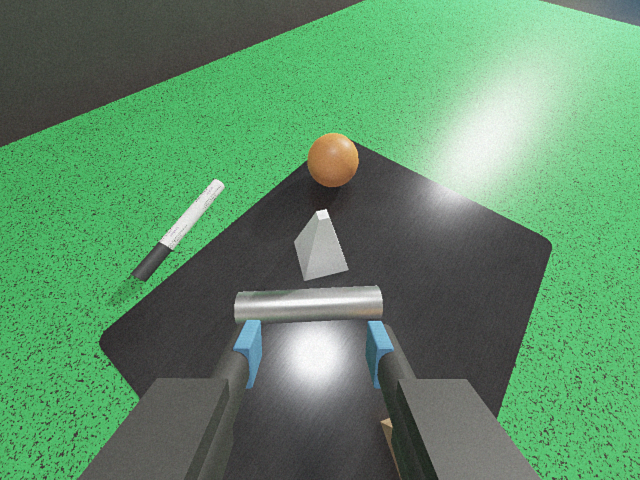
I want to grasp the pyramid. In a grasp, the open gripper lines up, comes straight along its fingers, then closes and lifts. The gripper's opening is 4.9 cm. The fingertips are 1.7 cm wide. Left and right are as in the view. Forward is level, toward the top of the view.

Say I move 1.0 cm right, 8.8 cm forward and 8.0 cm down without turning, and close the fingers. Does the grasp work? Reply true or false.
false

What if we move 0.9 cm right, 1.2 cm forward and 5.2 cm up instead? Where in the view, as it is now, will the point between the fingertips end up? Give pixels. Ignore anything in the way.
(344, 270)

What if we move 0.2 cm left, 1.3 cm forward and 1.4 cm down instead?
(311, 317)

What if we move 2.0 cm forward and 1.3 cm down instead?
(314, 304)

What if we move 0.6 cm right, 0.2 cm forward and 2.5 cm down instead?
(324, 343)

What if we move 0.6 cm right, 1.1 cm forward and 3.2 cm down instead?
(323, 328)

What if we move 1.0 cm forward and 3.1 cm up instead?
(314, 297)
